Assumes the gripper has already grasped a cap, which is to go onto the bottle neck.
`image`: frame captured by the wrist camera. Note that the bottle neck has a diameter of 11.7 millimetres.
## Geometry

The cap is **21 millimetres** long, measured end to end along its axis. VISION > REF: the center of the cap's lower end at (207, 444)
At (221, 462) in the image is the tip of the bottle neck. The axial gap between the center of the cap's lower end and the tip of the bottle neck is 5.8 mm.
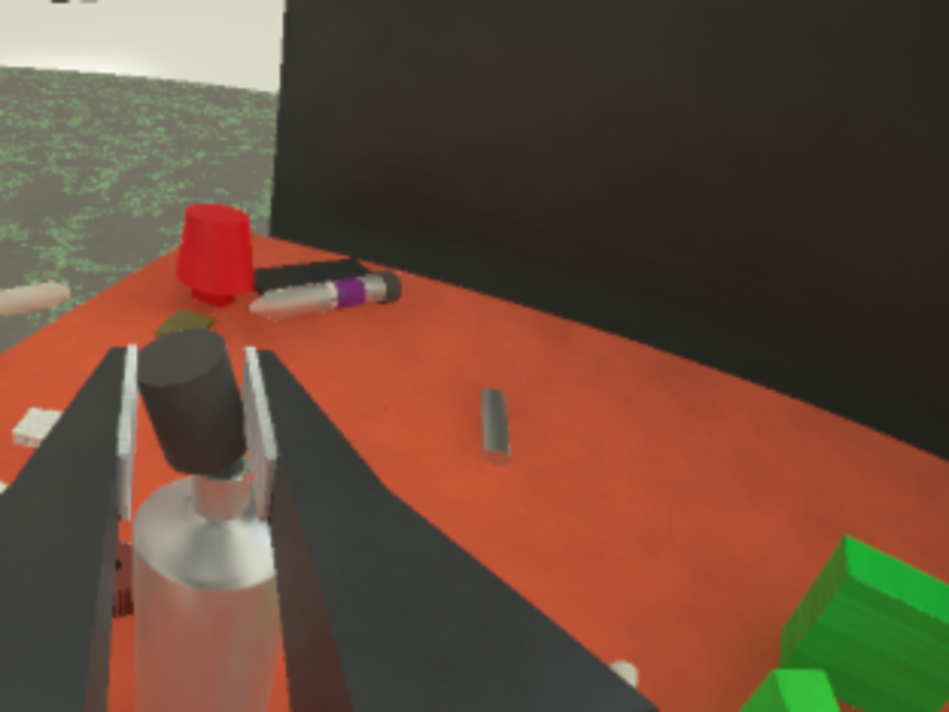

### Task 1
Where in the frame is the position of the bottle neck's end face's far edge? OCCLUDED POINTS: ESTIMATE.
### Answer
(222, 445)

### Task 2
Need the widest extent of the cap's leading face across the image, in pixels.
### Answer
90 px

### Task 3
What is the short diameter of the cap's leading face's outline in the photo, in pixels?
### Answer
56 px

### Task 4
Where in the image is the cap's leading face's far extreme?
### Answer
(209, 416)

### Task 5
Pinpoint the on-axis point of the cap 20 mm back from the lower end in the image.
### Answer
(180, 362)

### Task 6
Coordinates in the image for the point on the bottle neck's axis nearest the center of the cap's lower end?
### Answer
(223, 439)

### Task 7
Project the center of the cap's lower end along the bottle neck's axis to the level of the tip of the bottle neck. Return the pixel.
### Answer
(206, 468)

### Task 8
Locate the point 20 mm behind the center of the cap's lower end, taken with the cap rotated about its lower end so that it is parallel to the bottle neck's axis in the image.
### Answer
(213, 355)

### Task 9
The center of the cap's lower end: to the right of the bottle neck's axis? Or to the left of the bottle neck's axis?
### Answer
left

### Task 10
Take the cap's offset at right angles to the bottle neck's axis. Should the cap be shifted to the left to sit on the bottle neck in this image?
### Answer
No

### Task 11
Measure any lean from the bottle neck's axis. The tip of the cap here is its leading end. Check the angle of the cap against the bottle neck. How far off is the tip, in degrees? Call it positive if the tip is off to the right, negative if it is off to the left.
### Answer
+17°

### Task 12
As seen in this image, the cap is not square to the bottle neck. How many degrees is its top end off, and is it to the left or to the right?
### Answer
17 degrees, to the left

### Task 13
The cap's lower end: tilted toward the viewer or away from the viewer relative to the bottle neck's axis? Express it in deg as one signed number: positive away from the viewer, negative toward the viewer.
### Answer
4

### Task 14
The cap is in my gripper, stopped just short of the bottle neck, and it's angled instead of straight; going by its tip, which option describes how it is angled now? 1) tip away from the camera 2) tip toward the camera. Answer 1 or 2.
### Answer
1
